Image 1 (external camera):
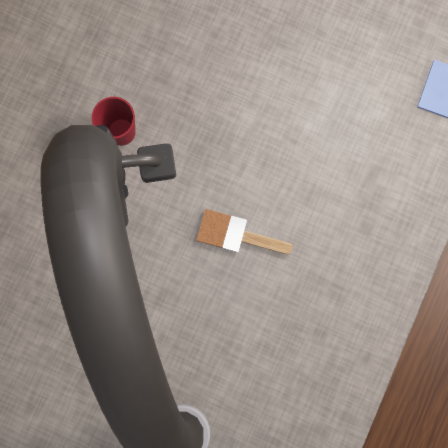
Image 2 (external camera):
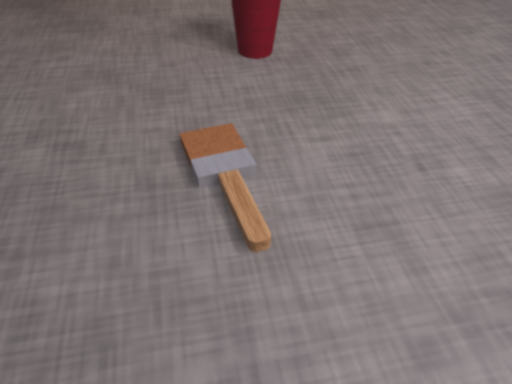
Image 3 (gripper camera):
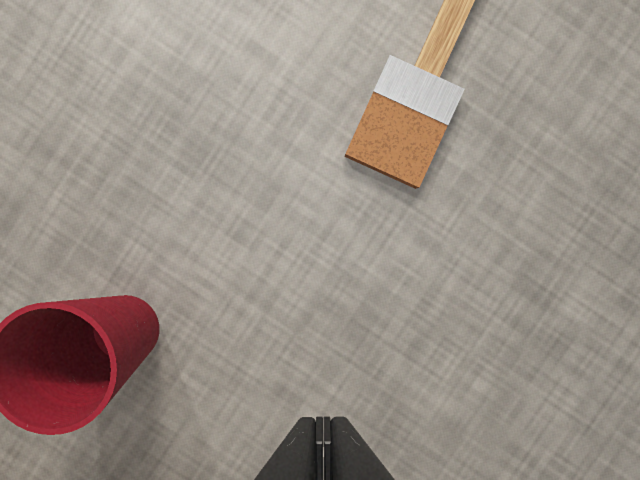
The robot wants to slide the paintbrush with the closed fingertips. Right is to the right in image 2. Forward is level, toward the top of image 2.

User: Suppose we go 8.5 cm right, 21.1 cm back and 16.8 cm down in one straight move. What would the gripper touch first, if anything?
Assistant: The paintbrush
